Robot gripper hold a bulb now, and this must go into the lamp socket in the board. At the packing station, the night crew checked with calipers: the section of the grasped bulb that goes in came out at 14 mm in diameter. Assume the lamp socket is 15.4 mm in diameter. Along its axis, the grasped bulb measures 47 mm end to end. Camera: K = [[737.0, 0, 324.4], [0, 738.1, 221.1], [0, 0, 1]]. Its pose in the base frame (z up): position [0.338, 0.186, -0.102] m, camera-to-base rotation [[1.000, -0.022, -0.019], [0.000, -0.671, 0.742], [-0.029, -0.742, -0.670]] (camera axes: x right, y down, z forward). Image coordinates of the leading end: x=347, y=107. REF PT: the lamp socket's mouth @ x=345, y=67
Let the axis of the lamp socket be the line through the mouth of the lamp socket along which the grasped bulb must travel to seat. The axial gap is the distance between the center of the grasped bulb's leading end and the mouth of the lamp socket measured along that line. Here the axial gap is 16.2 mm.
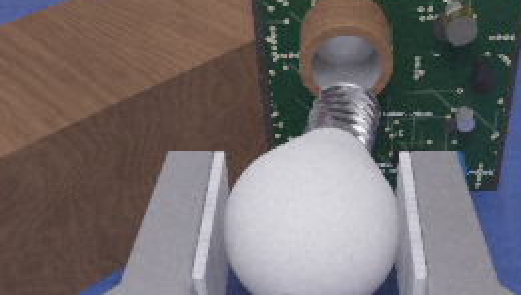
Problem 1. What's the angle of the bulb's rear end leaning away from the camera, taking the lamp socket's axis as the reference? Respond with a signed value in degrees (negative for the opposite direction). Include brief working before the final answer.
Leading end at x=347, y=107
30 mm back along its center line: x=314, y=219
If it were straight, that would be at x=351, y=204
The difference has a component of 18.1 px away from the camera
At about 4.31 px/mm, that's 18.1 / 4.31 = 4.2 mm
Its rear end leans asin(4.2 / 30) = 8° that way, so its leading end points toward the camera
Final answer: 8
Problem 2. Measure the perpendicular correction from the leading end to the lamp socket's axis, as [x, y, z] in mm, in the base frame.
[0.0, 0.0, -0.5]
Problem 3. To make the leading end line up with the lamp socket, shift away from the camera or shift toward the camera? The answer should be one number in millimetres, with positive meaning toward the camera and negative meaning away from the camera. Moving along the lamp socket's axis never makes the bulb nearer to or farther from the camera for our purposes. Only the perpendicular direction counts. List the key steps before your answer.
Leading end at x=347, y=107, lamp socket at x=345, y=67
Gap along the axis ≈ 16.2 mm
Pushed straight in, it lands at x=345, y=65
Its miss has a component of 1.9 px toward the camera
Scale that way ≈ 4.04 px/mm
Offset = 1.9 / 4.04 = 0.5 mm
Final answer: -0.5
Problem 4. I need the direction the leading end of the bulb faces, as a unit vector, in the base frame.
[0.22, 0.97, 0.15]
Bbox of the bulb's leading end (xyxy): [315, 80, 380, 131]
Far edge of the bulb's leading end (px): x=349, y=131
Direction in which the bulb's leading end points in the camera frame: [0.21, -0.76, 0.61]
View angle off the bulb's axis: 43 degrees
